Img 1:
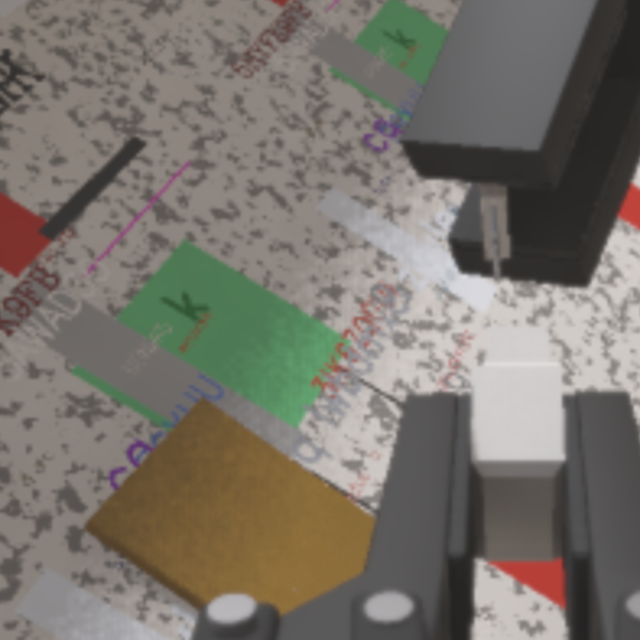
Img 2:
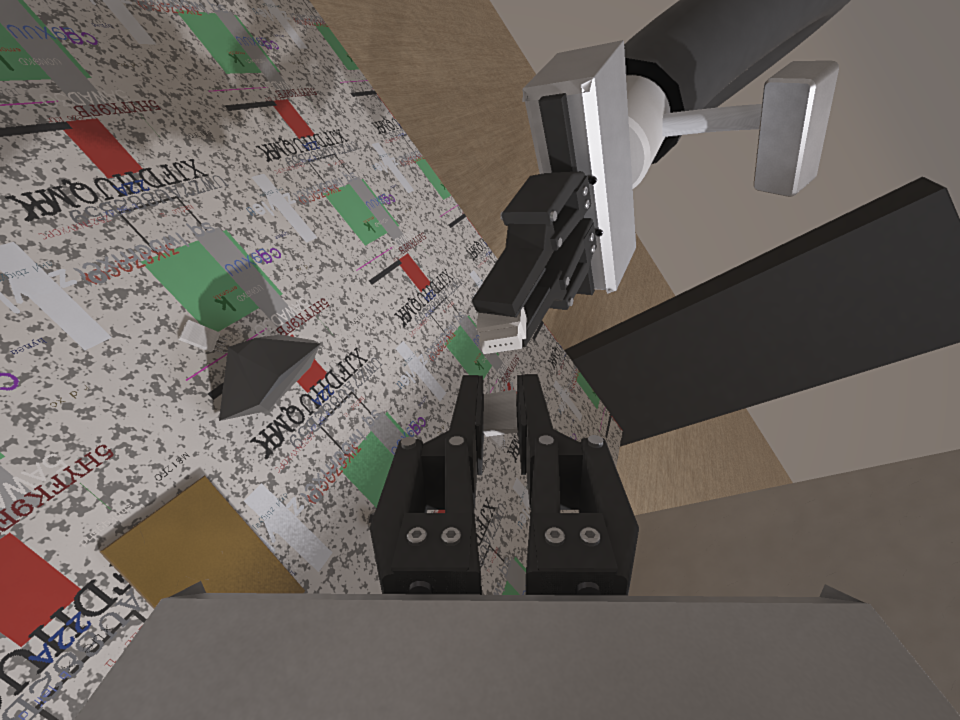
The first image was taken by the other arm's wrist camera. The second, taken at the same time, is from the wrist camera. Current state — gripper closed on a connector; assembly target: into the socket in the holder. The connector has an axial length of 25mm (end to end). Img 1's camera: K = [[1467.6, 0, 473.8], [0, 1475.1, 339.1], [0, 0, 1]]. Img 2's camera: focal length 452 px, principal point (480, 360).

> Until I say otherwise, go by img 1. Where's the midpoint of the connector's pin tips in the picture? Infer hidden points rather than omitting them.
(495, 258)
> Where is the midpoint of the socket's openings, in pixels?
(516, 371)
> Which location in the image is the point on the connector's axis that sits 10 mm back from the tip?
(494, 207)
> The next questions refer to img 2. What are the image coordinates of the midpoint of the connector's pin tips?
(500, 383)
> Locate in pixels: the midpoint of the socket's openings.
(500, 345)
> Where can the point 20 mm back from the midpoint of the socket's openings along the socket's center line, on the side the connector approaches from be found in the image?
(497, 378)
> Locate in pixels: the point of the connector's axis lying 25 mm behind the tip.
(501, 432)
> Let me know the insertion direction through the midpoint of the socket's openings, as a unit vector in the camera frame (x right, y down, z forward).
[0.08, -0.73, 0.68]
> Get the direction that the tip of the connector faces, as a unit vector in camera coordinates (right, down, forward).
[0.02, -0.73, 0.68]
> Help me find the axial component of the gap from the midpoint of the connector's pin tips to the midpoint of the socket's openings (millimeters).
20.9 mm
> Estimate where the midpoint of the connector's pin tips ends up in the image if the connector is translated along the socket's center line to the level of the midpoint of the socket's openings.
(502, 349)
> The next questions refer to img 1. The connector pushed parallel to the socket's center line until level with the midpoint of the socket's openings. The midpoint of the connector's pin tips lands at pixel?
(495, 370)
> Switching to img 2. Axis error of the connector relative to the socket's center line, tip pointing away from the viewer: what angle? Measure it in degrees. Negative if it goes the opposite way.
0
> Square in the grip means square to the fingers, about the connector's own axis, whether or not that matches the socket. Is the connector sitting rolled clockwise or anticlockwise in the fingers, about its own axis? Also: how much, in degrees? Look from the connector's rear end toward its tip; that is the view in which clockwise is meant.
Anticlockwise, 12 deg
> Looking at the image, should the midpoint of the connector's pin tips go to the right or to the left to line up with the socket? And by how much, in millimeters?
Left, 1.3 mm
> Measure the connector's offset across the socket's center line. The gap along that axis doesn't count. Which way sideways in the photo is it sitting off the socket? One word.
right
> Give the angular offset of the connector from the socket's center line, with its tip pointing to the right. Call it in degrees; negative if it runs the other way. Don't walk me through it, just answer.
-4
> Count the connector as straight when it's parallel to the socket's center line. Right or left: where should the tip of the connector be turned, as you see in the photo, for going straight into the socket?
right
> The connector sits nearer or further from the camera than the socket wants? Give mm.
Further, 2.6 mm.
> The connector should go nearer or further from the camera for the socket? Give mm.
Nearer, 2.6 mm.
